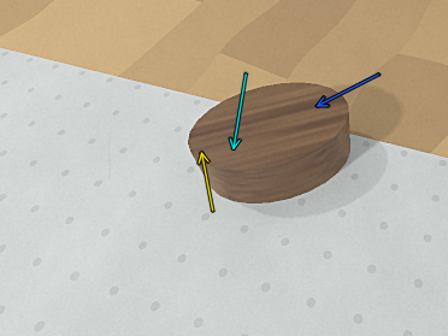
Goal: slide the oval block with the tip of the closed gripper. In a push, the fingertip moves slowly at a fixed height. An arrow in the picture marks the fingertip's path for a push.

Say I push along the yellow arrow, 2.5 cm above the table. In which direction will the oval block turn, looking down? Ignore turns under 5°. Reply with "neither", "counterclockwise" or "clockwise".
clockwise
